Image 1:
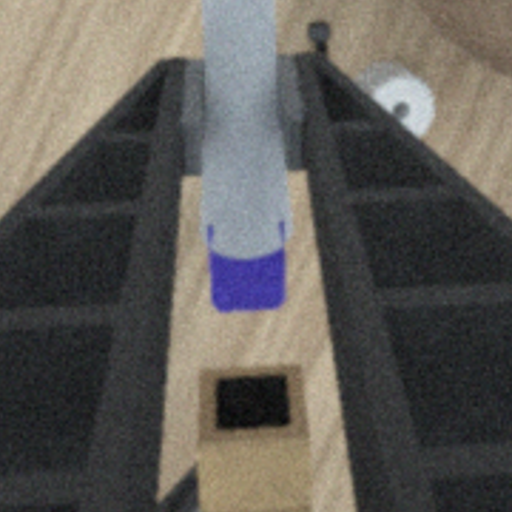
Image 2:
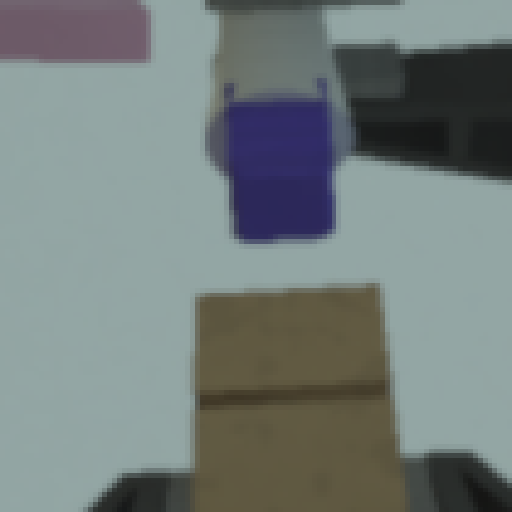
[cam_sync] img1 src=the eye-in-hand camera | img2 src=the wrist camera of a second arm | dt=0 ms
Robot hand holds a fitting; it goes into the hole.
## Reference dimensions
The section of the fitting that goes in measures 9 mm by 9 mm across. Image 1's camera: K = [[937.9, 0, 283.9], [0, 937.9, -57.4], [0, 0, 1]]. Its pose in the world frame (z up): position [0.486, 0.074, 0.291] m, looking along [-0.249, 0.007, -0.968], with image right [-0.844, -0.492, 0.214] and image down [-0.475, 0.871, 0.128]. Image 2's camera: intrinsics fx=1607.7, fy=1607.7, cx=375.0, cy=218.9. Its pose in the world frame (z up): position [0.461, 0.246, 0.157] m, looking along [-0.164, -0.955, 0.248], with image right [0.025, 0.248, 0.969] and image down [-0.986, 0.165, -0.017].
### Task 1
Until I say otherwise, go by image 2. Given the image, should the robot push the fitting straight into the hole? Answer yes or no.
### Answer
Yes. It's lined up and straight, so push it straight in.
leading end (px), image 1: (248, 292)
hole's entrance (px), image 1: (252, 401)
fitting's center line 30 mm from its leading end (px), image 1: (240, 66)
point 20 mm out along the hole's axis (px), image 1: (247, 263)
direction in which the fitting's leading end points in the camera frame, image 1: [0.02, 0.97, 0.25]
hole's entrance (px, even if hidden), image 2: (291, 348)
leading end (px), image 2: (283, 209)
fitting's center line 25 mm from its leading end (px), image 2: (273, 35)
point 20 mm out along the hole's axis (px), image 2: (281, 178)
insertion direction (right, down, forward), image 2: [0.08, 0.67, -0.74]
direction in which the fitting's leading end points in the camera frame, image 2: [0.08, 0.67, -0.74]
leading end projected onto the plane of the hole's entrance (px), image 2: (291, 348)
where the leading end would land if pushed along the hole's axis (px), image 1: (252, 401)
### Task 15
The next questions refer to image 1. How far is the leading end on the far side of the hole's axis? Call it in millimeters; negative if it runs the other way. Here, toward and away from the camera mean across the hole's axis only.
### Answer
0.0
